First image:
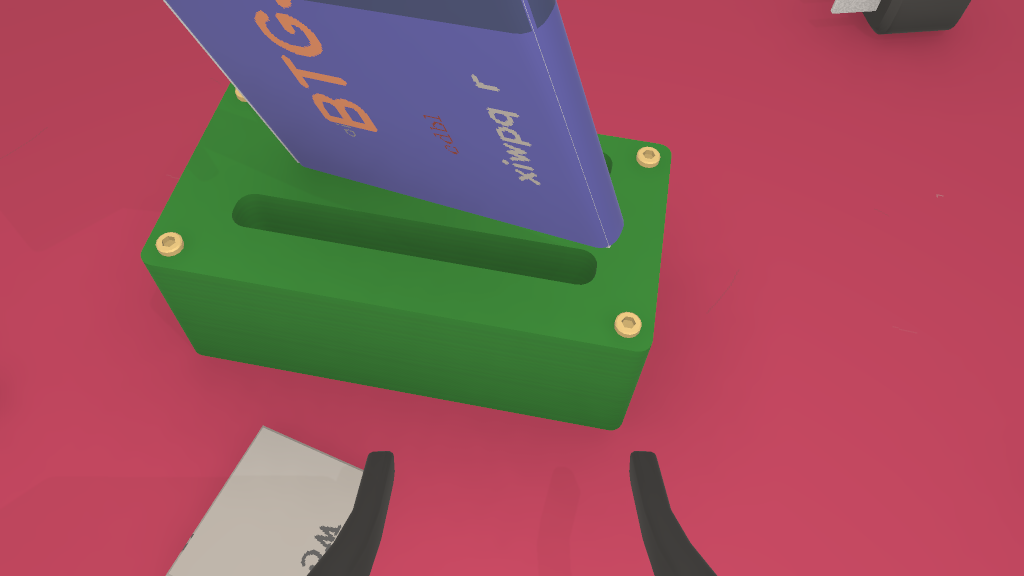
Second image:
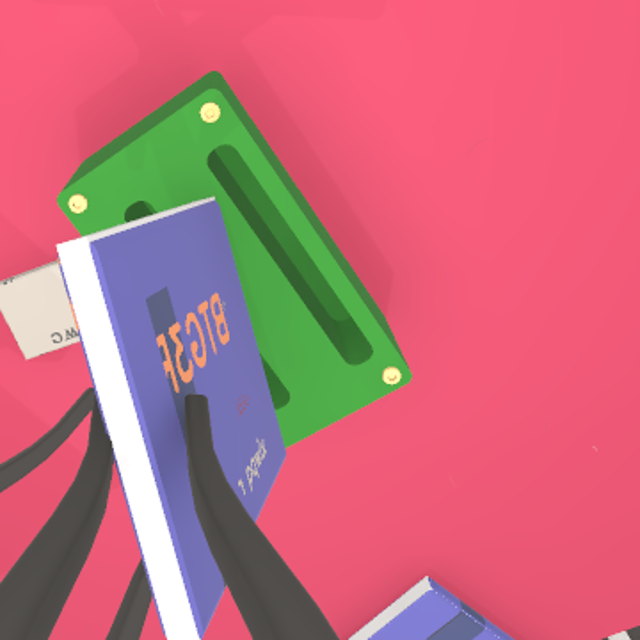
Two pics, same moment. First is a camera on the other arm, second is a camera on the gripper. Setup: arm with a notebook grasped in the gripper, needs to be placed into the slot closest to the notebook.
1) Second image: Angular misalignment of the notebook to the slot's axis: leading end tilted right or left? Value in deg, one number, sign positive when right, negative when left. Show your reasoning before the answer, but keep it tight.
Leading end at (239, 332)
50 mm back along its center line: (187, 387)
If it were straight, that would be at (244, 429)
The difference has a component of 57.1 px left
At about 4.37 px/mm, that's 57.1 / 4.37 = 13.1 mm
Its rear end leans asin(13.1 / 50) = 15° that way, so its leading end points right
=> 15
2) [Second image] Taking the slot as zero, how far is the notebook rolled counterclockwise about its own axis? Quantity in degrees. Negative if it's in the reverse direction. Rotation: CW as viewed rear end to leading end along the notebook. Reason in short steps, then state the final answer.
Across its leading end, its midline runs from (204, 202) to (274, 460)
Matched to the slot, that would run from (170, 217) to (310, 449)
So it's rolled about 17° clockwise
=> -17
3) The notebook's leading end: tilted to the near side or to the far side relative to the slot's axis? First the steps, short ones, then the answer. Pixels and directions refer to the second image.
Leading end at (239, 332)
50 mm back along its center line: (187, 387)
If it were straight, that would be at (244, 429)
The difference has a component of 35.4 px to the near side
At about 3.78 px/mm, that's 35.4 / 3.78 = 9.4 mm
Its rear end leans asin(9.4 / 50) = 11° that way, so its leading end points to the far side
=> Far side
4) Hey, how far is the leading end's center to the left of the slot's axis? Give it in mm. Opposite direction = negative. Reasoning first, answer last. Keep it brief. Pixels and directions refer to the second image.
Leading end at (239, 332), slot at (210, 310)
Gap along the axis ≈ 11.0 mm
Pushed straight in, it lands at (239, 316)
Its miss has a component of 28.9 px right
Scale that way ≈ 3.3 px/mm
Offset = 28.9 / 3.3 = 8.8 mm
=> -8.8
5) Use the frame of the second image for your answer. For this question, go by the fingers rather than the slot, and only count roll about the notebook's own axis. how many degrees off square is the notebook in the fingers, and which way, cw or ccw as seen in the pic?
16° ccw
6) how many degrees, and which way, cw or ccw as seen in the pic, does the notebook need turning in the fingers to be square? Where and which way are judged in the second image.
16° cw
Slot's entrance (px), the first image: (412, 238)
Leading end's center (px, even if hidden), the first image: (447, 189)
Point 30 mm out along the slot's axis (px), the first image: (403, 143)
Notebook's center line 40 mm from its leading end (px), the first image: (366, 54)
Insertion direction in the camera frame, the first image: [-0.04, 0.54, 0.84]
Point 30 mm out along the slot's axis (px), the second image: (208, 356)
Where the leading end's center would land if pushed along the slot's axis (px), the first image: (448, 220)
